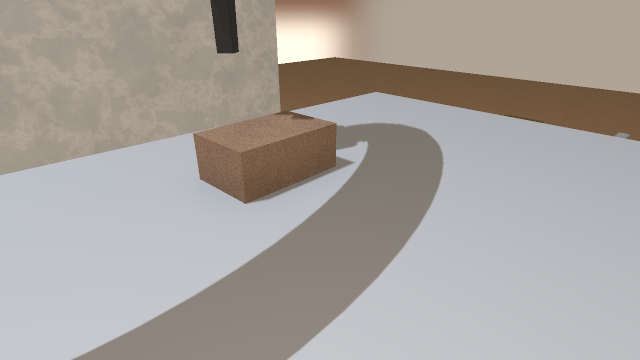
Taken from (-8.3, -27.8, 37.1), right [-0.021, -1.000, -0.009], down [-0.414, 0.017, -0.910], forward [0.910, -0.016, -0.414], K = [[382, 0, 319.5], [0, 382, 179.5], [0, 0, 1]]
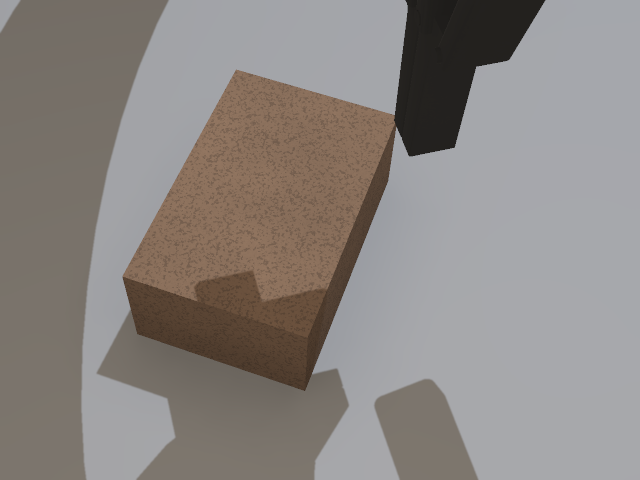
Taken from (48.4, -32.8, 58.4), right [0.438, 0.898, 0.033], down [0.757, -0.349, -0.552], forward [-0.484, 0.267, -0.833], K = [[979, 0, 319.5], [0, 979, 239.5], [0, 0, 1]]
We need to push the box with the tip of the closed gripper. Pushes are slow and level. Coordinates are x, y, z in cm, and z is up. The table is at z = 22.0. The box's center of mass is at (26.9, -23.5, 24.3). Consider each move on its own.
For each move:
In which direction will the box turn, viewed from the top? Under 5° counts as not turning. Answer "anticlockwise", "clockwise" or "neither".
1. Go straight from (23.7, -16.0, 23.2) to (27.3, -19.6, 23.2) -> clockwise
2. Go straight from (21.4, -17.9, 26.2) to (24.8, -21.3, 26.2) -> neither
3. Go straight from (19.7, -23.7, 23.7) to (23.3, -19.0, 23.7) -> clockwise
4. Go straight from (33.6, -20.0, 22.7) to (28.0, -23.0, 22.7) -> neither
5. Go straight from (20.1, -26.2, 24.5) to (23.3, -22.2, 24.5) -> clockwise
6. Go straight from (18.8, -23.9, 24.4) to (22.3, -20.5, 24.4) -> clockwise
